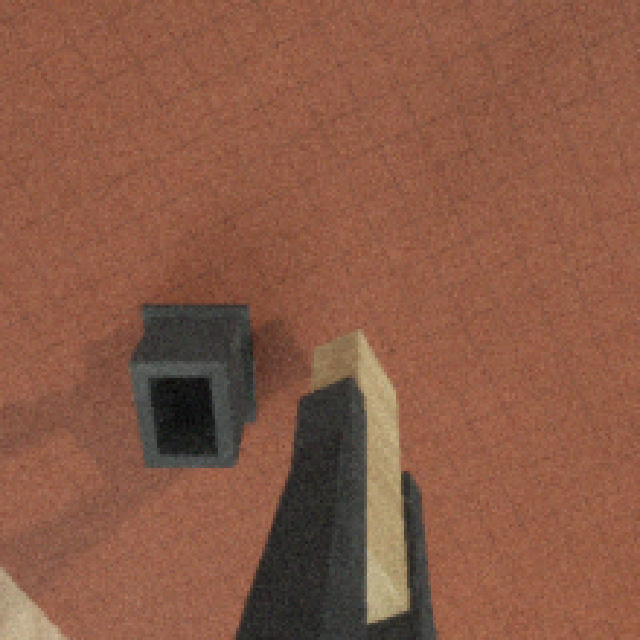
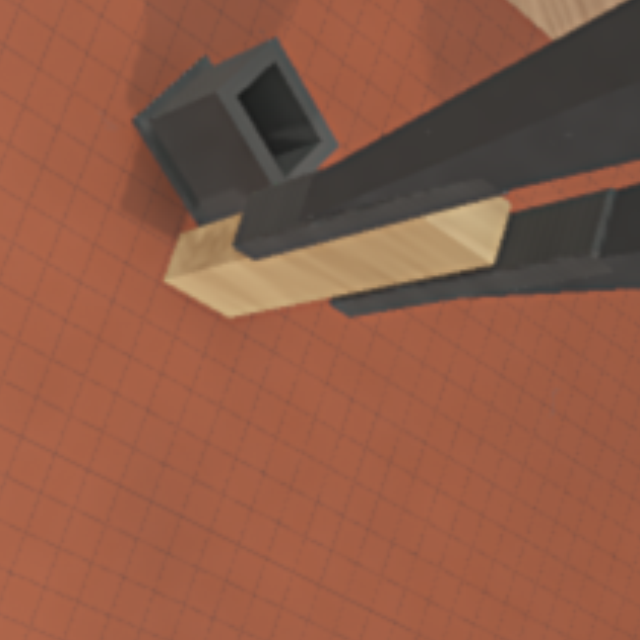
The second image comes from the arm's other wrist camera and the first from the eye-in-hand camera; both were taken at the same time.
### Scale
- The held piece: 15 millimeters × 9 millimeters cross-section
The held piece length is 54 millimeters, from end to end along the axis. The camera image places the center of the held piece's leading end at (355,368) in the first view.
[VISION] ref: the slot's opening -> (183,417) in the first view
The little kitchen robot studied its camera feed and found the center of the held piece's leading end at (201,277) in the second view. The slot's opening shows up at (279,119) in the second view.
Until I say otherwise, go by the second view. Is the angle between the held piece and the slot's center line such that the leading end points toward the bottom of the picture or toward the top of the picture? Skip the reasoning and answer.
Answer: Down
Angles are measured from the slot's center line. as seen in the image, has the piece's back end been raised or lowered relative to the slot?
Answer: it's been raised.
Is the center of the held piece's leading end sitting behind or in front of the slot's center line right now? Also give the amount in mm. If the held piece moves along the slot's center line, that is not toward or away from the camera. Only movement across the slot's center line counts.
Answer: In front, 26 mm
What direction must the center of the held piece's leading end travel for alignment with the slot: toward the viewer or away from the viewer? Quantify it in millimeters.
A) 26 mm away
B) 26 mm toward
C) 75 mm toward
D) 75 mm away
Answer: A
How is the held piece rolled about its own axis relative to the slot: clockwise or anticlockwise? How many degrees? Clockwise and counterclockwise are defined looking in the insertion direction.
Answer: Anticlockwise, 27 degrees
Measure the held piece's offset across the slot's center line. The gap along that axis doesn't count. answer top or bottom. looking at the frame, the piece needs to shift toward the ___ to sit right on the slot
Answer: top
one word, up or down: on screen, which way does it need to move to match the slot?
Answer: up
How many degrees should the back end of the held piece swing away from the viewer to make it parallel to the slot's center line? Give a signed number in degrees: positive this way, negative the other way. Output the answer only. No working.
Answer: 1
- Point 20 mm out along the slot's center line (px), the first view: (161,481)
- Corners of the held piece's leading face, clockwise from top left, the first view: (321,347), (357,332), (389,387), (354,402)
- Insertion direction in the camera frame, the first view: [0.00, -0.47, 0.88]
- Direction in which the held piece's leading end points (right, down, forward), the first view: [0.00, -0.51, 0.86]
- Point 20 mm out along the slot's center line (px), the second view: (368,86)
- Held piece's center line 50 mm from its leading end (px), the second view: (445,212)
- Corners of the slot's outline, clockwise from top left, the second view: (236,96), (274,60), (321,141), (284,177)
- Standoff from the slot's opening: 0 mm
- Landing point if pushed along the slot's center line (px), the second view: (200,277)
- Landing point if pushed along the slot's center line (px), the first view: (355,366)
